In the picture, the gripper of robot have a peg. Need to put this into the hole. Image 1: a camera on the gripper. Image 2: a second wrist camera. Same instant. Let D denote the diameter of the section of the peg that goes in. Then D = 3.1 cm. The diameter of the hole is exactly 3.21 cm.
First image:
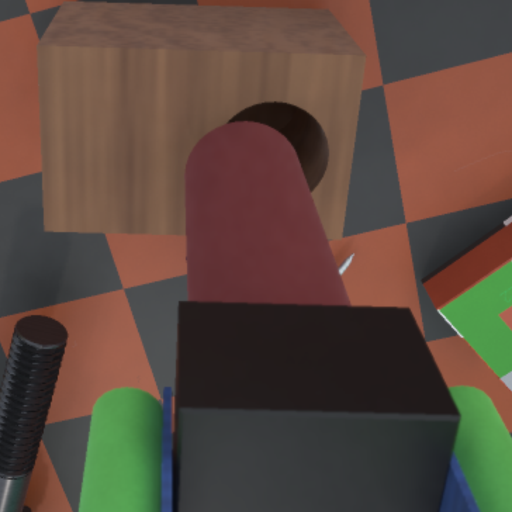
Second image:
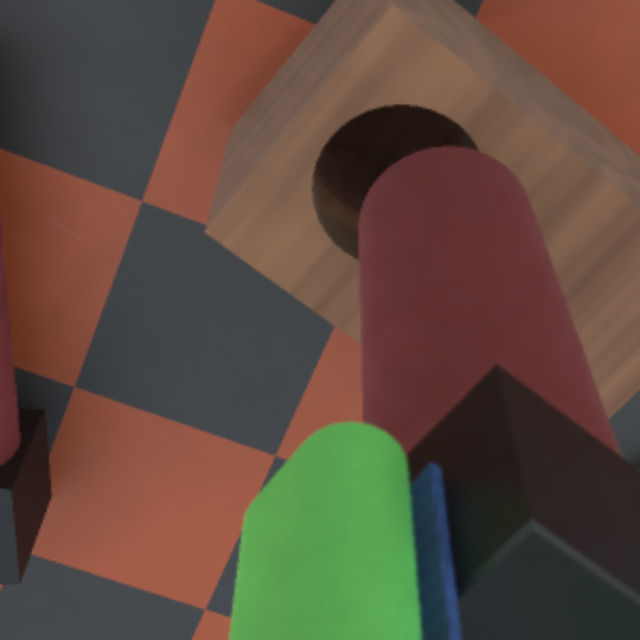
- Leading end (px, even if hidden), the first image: [241, 173]
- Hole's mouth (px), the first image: [271, 157]
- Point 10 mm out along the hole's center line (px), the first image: [274, 170]
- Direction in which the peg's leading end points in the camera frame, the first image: [0.01, -0.43, 0.90]
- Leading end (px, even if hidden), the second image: [445, 225]
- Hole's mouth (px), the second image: [399, 189]
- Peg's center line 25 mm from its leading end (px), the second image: [456, 285]
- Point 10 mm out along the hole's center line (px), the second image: [401, 209]
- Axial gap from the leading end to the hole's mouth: 7.7 mm
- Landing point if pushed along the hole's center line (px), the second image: [442, 209]
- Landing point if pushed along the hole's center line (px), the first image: [239, 162]
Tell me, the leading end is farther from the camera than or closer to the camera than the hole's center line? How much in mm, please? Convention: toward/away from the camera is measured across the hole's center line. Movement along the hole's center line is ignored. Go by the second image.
5.1 mm farther
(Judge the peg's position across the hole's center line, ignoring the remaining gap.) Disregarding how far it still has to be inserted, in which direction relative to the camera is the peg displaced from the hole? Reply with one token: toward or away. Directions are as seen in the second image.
away
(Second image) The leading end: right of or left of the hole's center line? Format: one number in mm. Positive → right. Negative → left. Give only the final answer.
7.1
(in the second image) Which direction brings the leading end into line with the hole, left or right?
Left
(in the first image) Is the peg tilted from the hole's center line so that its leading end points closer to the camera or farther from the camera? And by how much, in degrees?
0 deg
